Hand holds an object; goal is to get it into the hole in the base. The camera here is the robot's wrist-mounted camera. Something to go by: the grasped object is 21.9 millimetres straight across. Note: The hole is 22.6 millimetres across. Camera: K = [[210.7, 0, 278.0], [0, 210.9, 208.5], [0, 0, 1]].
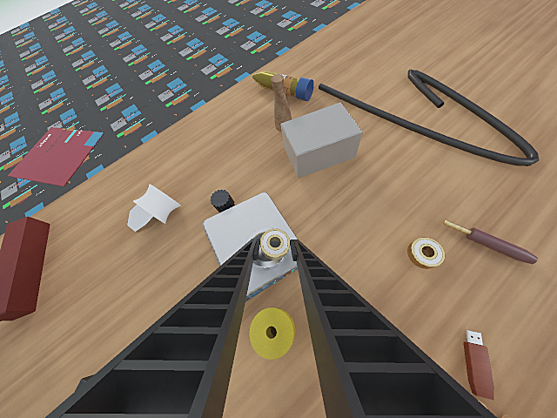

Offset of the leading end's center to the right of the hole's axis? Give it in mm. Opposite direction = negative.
+6.8
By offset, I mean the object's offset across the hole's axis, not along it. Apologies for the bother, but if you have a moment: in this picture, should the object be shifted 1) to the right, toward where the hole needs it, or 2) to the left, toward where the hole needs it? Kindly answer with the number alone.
2
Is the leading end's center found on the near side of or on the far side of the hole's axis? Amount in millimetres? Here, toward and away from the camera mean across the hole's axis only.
Near side, 1.3 mm
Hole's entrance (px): x=265, y=246
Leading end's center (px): x=274, y=245
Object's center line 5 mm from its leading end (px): x=275, y=243
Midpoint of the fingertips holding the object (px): x=275, y=241
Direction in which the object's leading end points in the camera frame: [-0.03, 0.49, 0.87]
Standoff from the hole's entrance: 1.3 mm
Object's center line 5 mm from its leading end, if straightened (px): x=274, y=243
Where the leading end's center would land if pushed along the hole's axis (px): x=275, y=246
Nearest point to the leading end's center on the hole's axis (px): x=265, y=245
